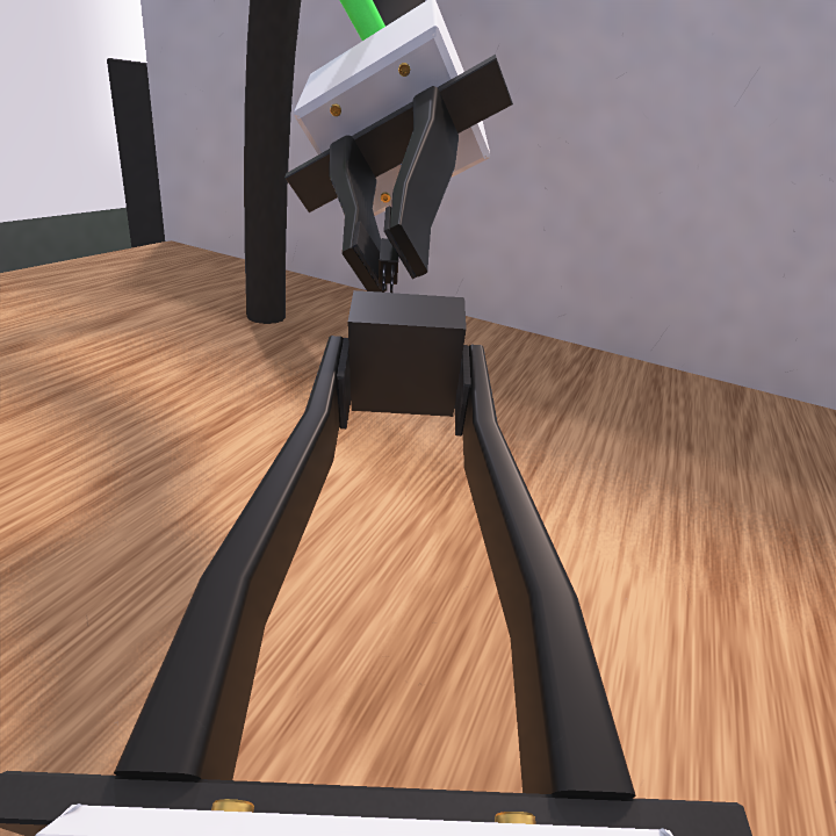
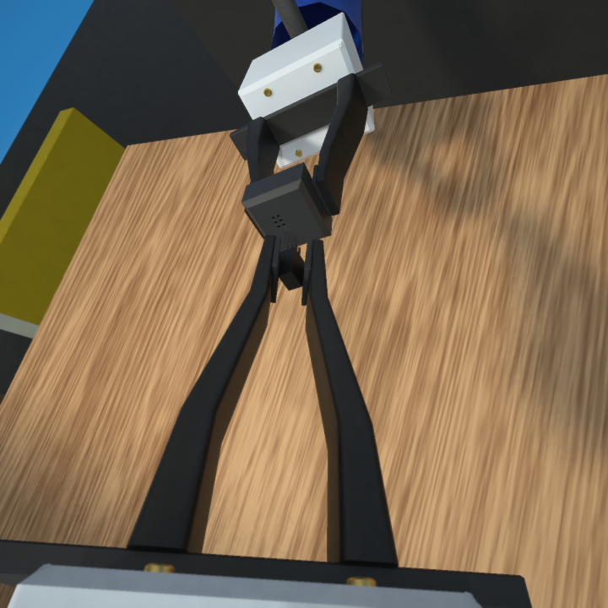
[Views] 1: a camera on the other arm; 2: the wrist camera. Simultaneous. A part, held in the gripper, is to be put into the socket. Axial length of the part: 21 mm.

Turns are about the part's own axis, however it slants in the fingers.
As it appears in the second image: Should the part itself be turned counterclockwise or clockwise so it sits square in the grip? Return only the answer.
clockwise
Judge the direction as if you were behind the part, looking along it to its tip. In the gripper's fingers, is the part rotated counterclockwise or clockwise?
counterclockwise
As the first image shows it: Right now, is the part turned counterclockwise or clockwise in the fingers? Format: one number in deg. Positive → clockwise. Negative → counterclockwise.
32
